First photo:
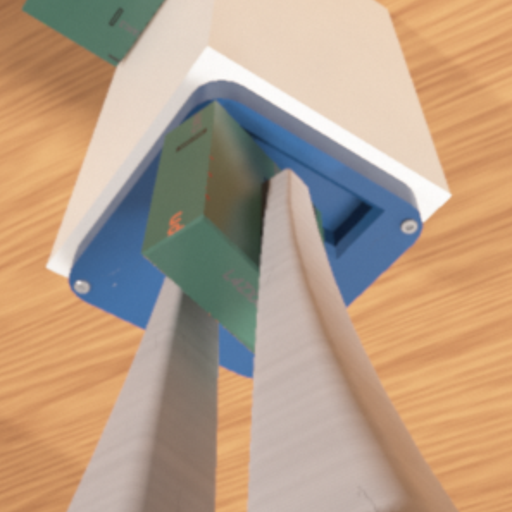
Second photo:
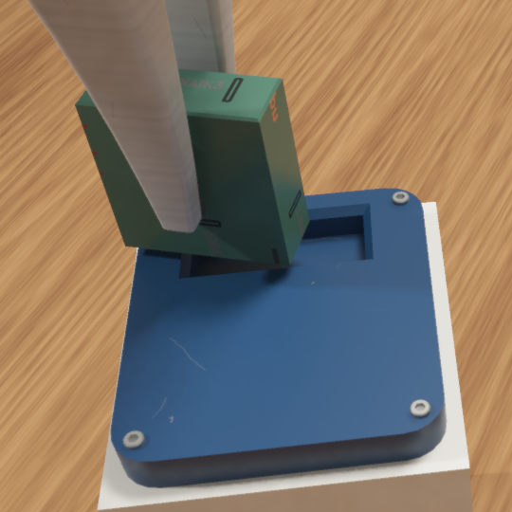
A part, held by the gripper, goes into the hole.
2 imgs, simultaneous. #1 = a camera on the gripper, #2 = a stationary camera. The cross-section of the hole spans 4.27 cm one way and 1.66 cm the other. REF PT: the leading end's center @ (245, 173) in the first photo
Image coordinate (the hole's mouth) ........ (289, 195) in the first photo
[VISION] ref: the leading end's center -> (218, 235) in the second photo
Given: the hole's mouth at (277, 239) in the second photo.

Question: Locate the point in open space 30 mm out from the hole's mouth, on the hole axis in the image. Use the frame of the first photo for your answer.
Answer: (292, 276)
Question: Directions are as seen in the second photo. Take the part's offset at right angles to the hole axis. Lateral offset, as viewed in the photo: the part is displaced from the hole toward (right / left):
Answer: Left
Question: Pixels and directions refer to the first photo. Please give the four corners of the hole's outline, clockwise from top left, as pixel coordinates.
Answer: (237, 132), (374, 211), (335, 252), (201, 178)
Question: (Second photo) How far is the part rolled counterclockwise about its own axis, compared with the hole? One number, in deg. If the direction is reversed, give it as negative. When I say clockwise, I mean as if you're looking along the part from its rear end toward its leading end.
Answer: -17
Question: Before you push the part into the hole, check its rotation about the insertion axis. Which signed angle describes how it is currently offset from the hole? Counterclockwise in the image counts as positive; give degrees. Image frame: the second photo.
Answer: -17°
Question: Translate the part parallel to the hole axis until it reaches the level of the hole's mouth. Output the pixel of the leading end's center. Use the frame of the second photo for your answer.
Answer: (220, 243)
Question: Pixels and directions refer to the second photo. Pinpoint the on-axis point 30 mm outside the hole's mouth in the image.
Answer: (256, 144)
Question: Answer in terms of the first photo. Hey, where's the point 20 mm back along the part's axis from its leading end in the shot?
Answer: (243, 224)
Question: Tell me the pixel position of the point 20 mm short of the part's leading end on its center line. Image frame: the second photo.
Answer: (201, 172)
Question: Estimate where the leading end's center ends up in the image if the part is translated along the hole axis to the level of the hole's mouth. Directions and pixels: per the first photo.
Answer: (245, 167)
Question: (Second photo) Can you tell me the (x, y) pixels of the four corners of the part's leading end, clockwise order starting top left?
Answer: (152, 207), (306, 224), (288, 265), (129, 246)
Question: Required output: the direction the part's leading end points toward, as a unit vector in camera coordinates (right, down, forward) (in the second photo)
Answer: [0.03, 0.70, 0.71]
